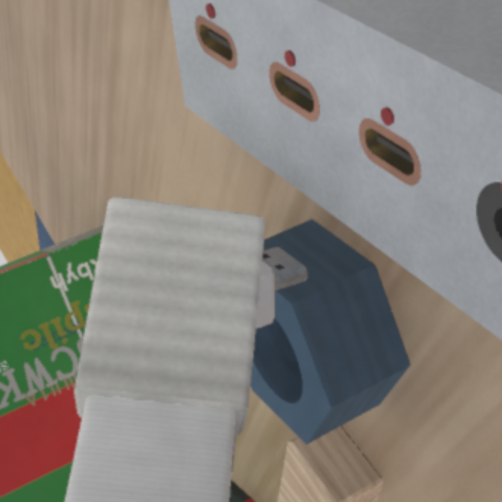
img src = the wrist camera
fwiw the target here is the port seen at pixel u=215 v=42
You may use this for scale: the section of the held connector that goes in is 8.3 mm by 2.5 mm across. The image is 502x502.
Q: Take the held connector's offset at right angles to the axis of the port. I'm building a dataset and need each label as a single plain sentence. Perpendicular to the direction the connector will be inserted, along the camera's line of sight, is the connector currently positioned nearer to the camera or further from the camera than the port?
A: It is positioned nearer to the camera.
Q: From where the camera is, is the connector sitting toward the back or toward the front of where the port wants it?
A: front
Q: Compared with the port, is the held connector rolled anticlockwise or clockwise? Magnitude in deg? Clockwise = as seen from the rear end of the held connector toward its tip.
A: Anticlockwise, 4°
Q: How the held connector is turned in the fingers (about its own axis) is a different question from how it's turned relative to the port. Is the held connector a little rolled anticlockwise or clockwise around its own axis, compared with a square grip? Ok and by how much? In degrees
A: Anticlockwise, 29°
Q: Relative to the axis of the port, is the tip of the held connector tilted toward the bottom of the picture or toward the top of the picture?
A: Down
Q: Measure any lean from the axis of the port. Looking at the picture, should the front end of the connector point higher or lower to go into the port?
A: higher
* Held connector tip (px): (292, 263)
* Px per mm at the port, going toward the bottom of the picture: 7.6
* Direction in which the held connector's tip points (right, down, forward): [0.81, -0.31, 0.49]
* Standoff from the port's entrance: 2.2 mm
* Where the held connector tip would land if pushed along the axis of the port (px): (304, 257)
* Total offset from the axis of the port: 31.8 mm
